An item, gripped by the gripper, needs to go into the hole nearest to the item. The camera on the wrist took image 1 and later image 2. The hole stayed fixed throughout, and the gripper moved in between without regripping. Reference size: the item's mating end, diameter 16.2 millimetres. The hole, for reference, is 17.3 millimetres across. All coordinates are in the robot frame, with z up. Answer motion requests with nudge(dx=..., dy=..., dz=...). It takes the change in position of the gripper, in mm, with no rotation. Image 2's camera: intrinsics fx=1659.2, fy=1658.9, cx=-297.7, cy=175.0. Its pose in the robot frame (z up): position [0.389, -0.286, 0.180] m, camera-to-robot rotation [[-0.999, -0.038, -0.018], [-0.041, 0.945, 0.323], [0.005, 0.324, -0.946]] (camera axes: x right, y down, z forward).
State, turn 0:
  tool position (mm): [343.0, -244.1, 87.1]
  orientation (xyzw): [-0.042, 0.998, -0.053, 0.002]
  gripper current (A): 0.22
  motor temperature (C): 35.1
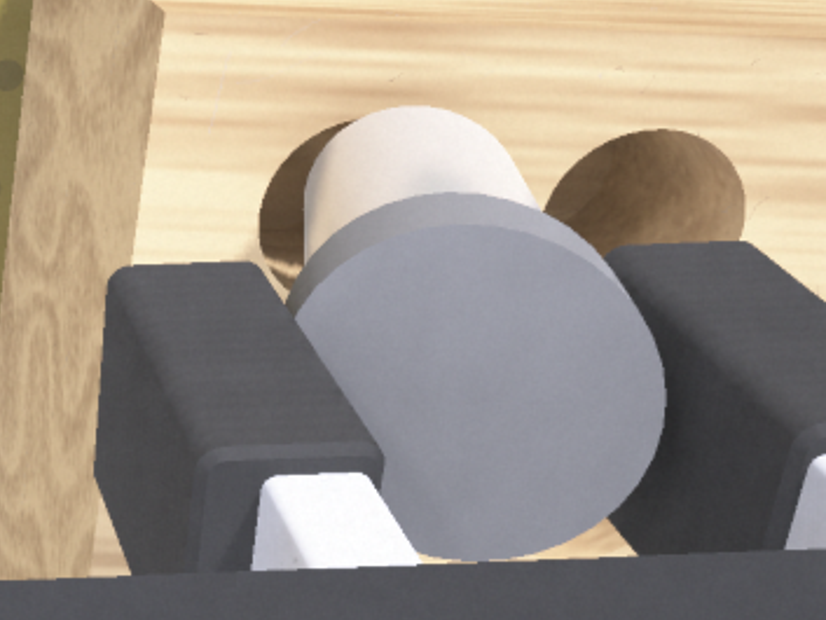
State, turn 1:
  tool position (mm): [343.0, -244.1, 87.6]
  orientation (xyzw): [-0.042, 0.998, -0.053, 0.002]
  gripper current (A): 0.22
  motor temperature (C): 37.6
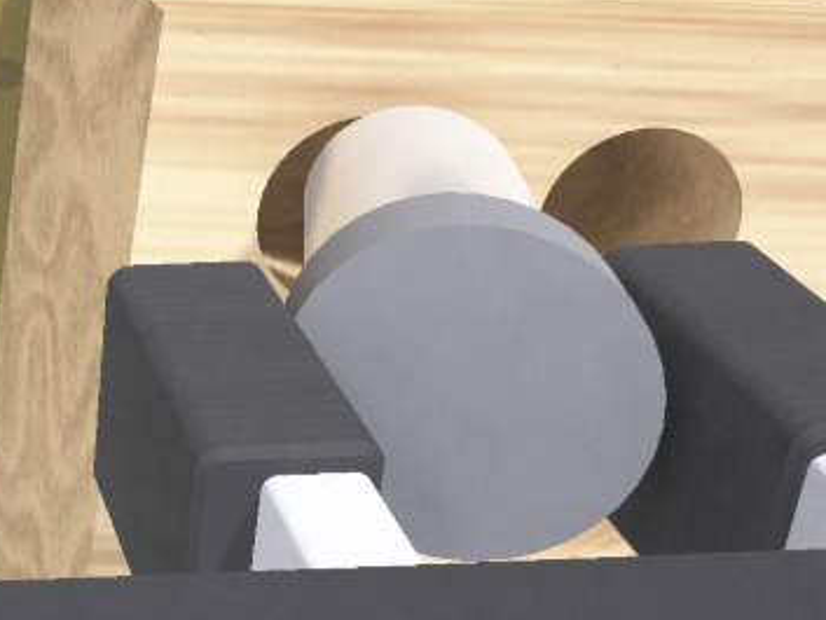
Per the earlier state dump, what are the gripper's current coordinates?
[343.0, -244.1, 87.6]
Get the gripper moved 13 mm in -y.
nudge(dx=0.0, dy=-13.0, dz=0.0)
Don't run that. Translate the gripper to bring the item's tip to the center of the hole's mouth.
nudge(dx=1.9, dy=2.8, dz=-4.7)
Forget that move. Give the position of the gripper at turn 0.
[343.0, -244.1, 87.1]
